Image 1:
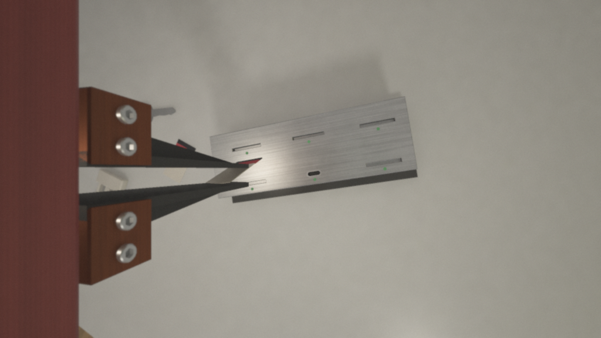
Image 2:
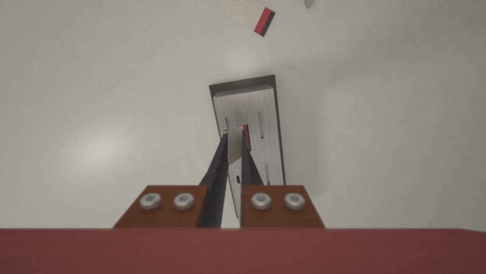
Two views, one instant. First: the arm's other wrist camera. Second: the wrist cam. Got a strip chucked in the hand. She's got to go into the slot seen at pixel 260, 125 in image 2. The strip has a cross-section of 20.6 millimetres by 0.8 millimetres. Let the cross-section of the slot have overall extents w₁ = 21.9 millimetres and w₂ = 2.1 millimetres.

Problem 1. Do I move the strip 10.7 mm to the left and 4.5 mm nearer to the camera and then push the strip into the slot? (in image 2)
Not yet. That move goes the wrong way. Tilt the strip's tail end 21° to the right and 13° further from the camera, pivoting on its leading end. Shift the strip 10.7 mm to the right and 4.5 mm nearer to the camera. Then push it straight in.
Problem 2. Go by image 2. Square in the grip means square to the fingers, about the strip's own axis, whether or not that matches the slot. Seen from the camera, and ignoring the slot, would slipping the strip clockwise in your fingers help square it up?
Yes
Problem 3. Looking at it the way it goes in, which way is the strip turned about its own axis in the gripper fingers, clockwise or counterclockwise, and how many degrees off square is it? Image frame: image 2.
8° counterclockwise
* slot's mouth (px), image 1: [246, 147]
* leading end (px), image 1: [249, 160]
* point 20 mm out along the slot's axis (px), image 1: [233, 144]
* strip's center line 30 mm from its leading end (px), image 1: [222, 178]
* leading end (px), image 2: [249, 137]
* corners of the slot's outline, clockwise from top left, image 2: [257, 112], [260, 112], [263, 138], [261, 138]
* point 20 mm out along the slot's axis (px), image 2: [263, 133]
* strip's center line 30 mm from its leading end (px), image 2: [232, 146]
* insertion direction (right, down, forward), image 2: [0.00, -0.34, 0.94]
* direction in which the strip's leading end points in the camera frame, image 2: [0.39, -0.18, 0.91]
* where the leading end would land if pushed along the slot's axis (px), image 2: [248, 133]
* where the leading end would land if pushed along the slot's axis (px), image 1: [254, 160]
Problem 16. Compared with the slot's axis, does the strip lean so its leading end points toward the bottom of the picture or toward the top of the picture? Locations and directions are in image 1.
up
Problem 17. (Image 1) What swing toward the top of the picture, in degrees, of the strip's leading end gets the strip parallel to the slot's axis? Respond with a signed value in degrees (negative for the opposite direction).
-24
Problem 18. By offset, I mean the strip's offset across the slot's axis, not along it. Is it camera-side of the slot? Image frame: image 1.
Yes.
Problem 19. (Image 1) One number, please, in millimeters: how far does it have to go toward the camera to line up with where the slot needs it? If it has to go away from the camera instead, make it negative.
-8.0 mm
